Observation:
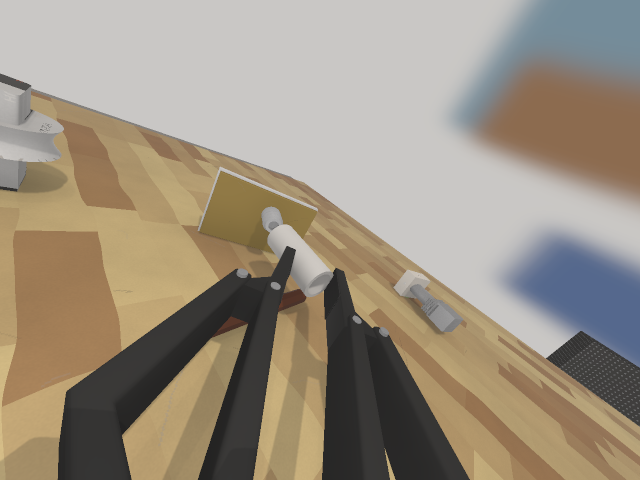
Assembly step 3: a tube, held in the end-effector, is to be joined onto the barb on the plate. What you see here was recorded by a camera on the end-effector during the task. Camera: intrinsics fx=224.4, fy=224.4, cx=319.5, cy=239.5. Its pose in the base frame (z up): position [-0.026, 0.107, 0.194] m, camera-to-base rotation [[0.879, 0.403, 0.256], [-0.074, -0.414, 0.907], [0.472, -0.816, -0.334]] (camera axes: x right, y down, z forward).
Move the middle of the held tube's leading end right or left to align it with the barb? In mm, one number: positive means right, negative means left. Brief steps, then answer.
Leading end at [280, 236], barb at [273, 226]
Gap along the axis ≈ 15.8 mm
Pushed straight on, it lands at [278, 227]
Its miss has a component of 3.9 px right
Scale that way ≈ 1.22 px/mm
Offset = 3.9 / 1.22 = 3.2 mm
=> -3.2
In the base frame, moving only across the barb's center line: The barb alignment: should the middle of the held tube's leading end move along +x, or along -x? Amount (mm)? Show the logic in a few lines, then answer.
Move right ≈ -3.2 mm, along [0.78, 0.19, 0.59]
Move farther from the camera ≈ -2.1 mm, along [0.58, 0.14, -0.80]
x: -3.2 × 0.78 + -2.1 × 0.58 = -3.7 mm
=> -x, 3.7 mm
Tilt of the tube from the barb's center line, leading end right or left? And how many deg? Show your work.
Leading end at [280, 236]
50 mm back along its center line: [316, 280]
If it were straight, that would be at [291, 276]
The difference has a component of 24.0 px right
At about 1.6 px/mm, that's 24.0 / 1.6 = 15.0 mm
Its back end leans asin(15.0 / 50) = 17° that way, so its leading end points left
=> left, 17°
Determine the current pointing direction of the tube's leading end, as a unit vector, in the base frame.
[-0.59, 0.80, 0.02]
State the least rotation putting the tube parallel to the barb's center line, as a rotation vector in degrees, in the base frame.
[-1, 0, -23]
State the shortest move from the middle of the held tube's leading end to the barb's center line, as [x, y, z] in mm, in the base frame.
[-3.7, -0.9, -0.2]
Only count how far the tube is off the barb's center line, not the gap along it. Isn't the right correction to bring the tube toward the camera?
Yes
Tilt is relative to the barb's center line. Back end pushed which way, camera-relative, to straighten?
Toward the camera.
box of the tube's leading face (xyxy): [267, 224, 293, 247]
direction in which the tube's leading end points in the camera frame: [-0.57, -0.59, 0.57]
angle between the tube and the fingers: 42°
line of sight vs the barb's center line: 27°
